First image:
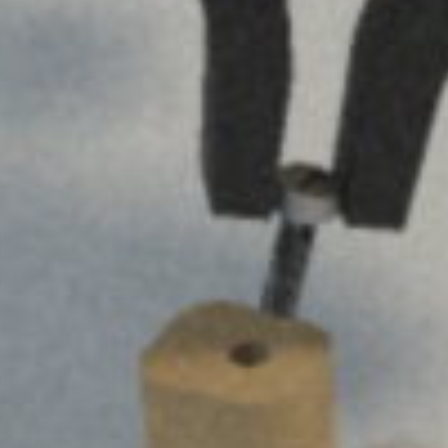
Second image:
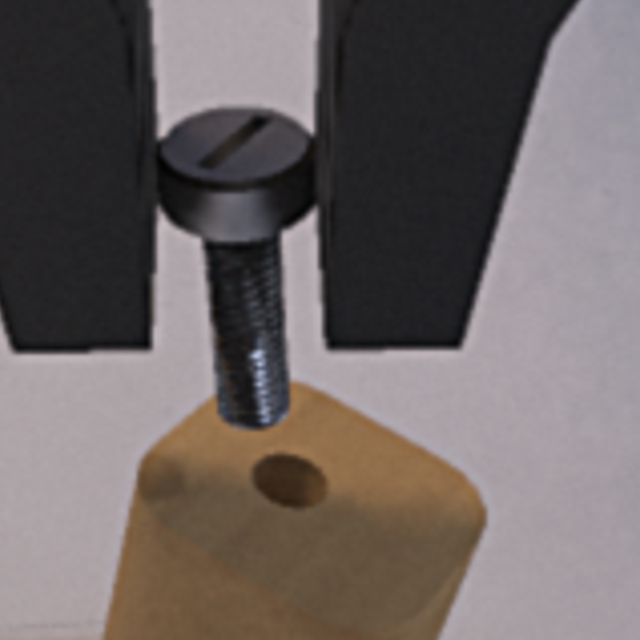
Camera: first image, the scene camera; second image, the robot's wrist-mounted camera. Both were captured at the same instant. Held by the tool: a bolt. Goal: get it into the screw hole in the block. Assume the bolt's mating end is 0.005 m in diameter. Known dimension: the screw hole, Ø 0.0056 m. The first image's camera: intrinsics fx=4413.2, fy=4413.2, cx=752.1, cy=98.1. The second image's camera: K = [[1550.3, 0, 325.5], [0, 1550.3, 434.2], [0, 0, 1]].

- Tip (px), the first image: (276, 310)
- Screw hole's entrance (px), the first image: (249, 354)
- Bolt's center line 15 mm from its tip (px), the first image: (301, 214)
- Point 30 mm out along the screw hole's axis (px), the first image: (238, 160)
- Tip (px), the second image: (254, 408)
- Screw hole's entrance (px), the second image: (290, 480)
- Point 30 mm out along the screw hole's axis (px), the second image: (401, 105)
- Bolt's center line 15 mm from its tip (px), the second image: (240, 218)
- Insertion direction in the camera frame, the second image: [-0.23, 0.74, 0.63]
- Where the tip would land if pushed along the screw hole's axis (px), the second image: (236, 476)
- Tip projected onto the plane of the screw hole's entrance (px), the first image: (279, 350)
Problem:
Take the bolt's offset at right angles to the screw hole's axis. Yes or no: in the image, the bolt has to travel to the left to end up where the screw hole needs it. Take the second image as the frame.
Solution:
No
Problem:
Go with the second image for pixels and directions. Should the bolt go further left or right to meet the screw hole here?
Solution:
right
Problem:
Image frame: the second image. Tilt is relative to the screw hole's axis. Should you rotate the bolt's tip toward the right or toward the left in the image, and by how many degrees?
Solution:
Toward the left, 14°
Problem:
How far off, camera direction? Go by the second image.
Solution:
1.2 mm too close to the camera.
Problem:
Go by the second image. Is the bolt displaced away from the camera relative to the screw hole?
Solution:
No
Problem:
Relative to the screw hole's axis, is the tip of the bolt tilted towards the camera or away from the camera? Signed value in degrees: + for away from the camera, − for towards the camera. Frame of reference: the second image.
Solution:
3
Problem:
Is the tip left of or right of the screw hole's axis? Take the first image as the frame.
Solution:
Right
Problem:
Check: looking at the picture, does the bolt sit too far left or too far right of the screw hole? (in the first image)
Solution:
Too far right
